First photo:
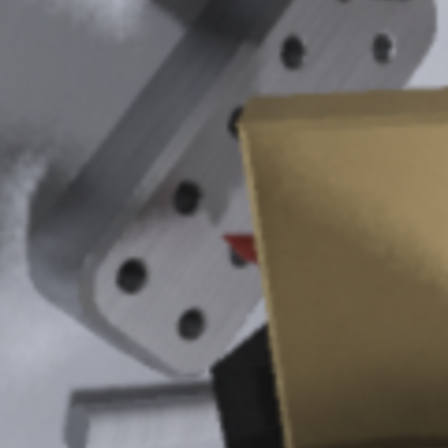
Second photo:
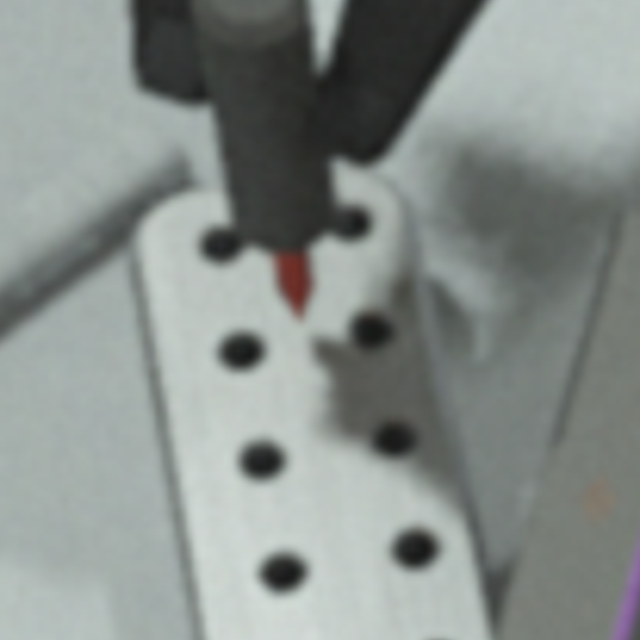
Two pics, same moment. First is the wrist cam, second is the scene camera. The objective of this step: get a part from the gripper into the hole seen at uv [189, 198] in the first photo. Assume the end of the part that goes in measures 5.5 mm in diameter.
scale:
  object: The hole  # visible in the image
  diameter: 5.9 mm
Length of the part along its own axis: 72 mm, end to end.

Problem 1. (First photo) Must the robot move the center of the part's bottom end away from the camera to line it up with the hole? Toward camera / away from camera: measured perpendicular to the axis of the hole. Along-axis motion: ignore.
No

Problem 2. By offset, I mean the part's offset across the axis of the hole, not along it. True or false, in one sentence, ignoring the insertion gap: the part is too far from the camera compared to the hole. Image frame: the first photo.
True, it is too far from the camera.

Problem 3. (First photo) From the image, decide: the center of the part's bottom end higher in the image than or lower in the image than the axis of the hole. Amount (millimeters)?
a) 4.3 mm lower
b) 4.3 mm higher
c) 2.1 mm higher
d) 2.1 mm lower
a

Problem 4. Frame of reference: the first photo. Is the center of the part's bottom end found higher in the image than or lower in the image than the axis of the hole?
Lower
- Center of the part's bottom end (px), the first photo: x=224, y=236
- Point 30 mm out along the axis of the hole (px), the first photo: x=301, y=239
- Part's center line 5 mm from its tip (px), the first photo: x=241, y=242
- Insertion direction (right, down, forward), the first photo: [-0.75, -0.32, 0.57]
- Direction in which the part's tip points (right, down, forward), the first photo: [-0.75, -0.32, 0.57]
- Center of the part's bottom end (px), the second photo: x=300, y=319
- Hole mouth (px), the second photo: x=371, y=328
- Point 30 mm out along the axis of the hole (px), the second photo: x=355, y=198
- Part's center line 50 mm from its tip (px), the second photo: x=266, y=95
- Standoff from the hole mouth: 2.8 mm
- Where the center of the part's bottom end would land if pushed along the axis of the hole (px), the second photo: x=302, y=331
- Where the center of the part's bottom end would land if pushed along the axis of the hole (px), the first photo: x=214, y=232
